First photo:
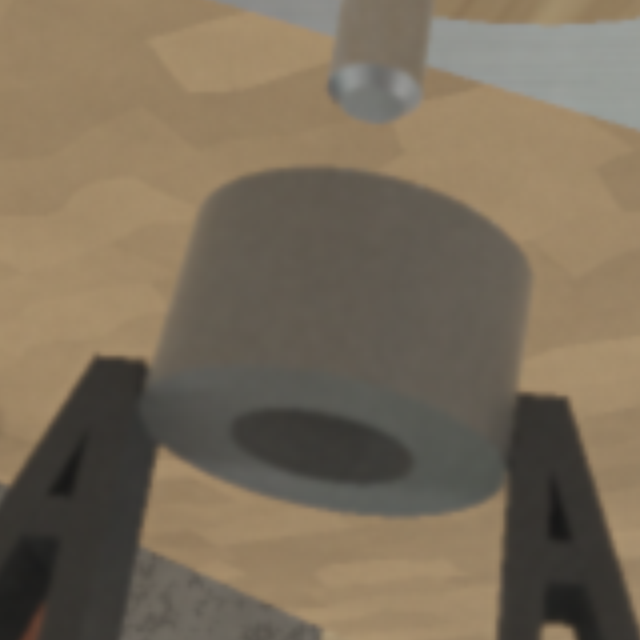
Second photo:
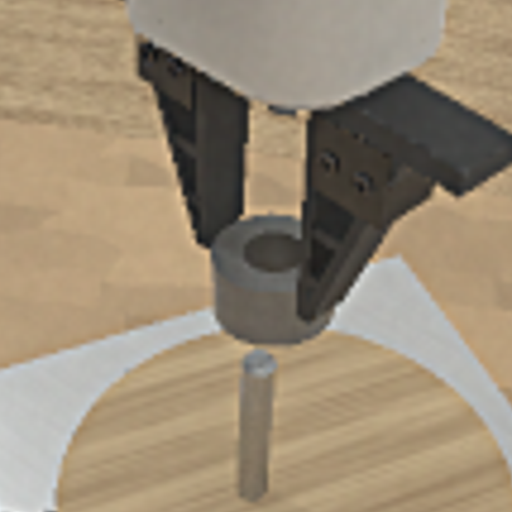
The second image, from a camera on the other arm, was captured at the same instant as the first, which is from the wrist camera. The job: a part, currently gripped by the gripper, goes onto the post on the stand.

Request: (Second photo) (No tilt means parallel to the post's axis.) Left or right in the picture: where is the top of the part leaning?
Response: Left

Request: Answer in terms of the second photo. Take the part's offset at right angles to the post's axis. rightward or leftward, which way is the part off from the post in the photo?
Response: rightward

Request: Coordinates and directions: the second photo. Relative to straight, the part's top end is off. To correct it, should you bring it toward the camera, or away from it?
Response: toward

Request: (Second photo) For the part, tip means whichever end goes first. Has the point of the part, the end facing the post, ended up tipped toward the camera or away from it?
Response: Toward the camera

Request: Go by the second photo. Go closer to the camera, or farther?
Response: Closer.
